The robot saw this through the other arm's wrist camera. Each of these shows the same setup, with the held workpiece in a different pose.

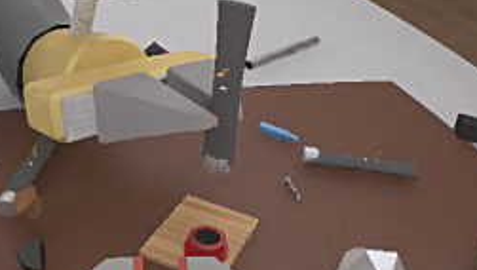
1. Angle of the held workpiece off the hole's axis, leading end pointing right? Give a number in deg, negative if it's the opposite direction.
0
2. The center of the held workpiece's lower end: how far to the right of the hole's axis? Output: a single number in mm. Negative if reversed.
0
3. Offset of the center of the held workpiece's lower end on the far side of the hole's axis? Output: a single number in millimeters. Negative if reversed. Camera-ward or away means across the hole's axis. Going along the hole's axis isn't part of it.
0
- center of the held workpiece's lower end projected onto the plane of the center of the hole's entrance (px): [207, 236]

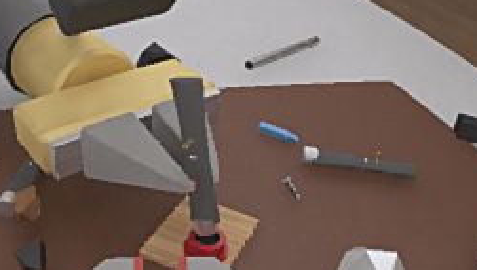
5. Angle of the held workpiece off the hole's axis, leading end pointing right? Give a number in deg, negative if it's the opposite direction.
+12
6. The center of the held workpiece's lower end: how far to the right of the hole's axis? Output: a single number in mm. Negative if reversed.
-1
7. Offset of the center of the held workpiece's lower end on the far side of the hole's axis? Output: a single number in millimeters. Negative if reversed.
+1
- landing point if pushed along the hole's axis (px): [205, 235]

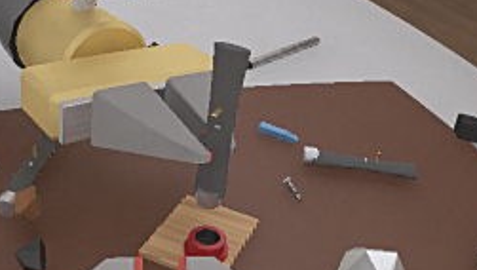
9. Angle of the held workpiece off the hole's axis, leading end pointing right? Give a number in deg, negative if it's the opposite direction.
-2
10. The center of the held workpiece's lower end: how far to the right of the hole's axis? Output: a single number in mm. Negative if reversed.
-2
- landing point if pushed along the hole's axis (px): [203, 236]

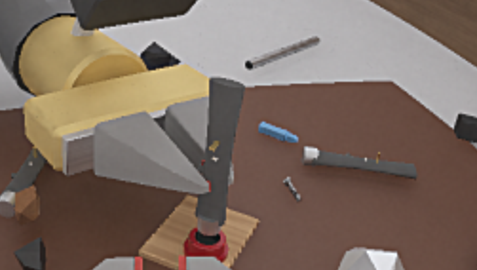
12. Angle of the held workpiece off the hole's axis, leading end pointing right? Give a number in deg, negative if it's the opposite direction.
0
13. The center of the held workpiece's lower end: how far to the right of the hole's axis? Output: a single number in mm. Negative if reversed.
0
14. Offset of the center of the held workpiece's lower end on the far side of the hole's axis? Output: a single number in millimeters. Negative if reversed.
0
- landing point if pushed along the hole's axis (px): [207, 236]

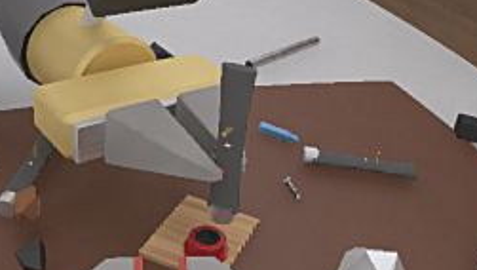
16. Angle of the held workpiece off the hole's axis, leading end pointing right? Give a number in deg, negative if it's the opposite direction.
+1
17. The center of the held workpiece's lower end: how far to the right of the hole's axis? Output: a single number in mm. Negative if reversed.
+6
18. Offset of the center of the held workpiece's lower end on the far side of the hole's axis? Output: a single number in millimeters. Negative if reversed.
+1
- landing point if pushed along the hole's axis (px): [218, 236]

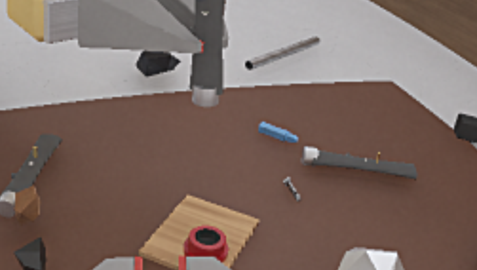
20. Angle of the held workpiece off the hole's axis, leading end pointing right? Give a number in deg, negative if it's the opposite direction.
+4
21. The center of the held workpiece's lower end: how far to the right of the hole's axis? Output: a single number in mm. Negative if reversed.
-9
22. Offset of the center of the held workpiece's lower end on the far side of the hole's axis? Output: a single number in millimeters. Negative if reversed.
+10
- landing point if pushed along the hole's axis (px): [192, 222]
